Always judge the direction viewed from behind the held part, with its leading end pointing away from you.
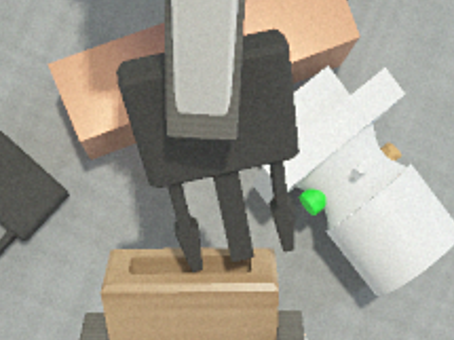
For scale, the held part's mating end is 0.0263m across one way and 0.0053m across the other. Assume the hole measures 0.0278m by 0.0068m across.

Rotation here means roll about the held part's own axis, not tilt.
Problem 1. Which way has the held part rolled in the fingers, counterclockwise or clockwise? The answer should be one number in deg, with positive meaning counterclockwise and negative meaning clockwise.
6.8
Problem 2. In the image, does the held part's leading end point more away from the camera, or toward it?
away
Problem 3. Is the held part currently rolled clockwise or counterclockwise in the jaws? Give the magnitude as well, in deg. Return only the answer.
6.8° counterclockwise
